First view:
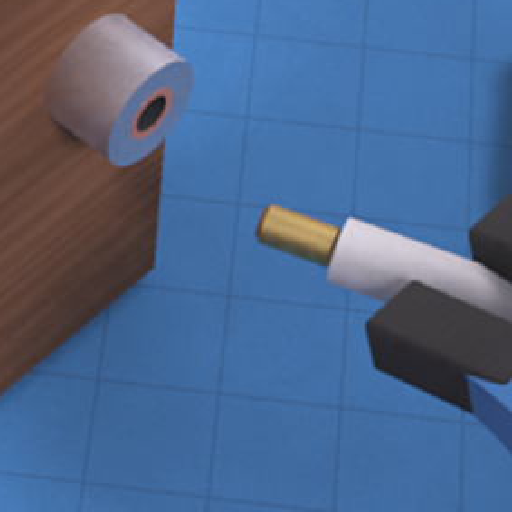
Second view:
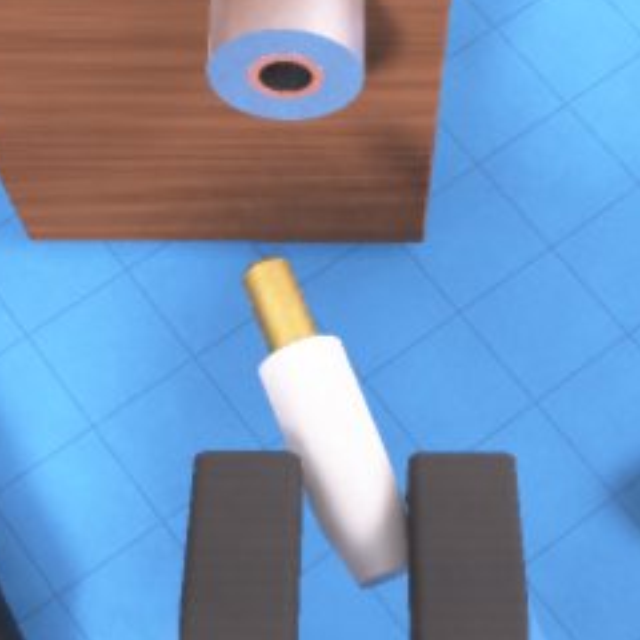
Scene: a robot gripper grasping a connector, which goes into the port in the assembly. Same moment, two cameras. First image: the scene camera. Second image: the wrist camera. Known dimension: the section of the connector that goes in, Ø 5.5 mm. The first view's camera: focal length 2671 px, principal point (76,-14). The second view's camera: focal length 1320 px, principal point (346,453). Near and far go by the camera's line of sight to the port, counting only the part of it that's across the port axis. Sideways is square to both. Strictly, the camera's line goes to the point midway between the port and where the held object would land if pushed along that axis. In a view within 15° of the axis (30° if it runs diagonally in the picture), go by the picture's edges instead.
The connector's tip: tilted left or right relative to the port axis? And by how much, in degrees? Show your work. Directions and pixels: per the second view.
Tip at (263,266)
30 mm back along its center line: (366,525)
If it were straight, that would be at (255,543)
The difference has a component of 110.6 px right
At about 10.12 px/mm, that's 110.6 / 10.12 = 10.9 mm
Its rear end leans asin(10.9 / 30) = 21° that way, so its tip points left
Answer: left, 21 degrees
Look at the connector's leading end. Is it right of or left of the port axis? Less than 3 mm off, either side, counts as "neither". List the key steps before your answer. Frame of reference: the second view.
Tip at (263,266), port at (285,76)
Gap along the axis ≈ 21.8 mm
Pushed straight in, it lands at (268,87)
Its miss has a component of 17.1 px left
Scale that way ≈ 9.13 px/mm
Offset = 17.1 / 9.13 = 1.9 mm
Answer: neither
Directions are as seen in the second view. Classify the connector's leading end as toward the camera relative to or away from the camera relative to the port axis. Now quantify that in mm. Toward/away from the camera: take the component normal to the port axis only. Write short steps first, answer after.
The second view: tip at (263,266), port at (285,76)
The first view: tip at (260,221), port at (151,113)
Let g be the gap along the axis, d the offset away from the second view's camera, and s the offset to the right in the second view
s ≈ -1.9 mm
In the second view it looks 19.3 mm out along the axis: 0.83 g + 0.56 d = 19.3
In the first view it looks 2.8 mm across the axis (down is positive): 0.61 d - 0.8 s = 2.8
Solving: g = 21.8 mm, d = 2.1 mm
Answer: away, 2.1 mm
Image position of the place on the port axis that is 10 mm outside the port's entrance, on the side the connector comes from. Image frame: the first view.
(205,154)
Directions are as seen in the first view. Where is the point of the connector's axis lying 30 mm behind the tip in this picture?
(477,299)
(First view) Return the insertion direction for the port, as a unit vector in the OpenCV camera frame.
[-0.72, -0.52, 0.46]
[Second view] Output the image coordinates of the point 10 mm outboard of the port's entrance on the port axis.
(283,157)
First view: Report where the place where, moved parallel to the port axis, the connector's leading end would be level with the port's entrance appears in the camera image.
(140,131)
